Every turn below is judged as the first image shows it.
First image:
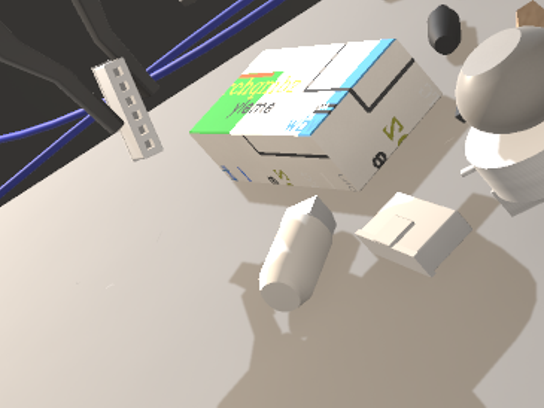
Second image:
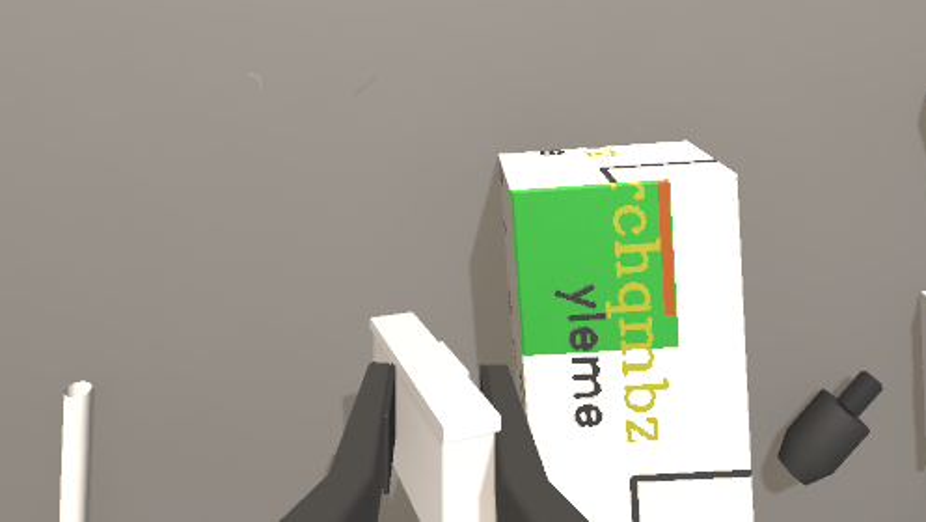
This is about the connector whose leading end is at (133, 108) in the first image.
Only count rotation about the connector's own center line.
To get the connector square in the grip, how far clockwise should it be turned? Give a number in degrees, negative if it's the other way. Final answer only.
-21
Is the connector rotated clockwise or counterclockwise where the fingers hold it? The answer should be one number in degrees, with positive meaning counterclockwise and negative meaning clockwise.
-21
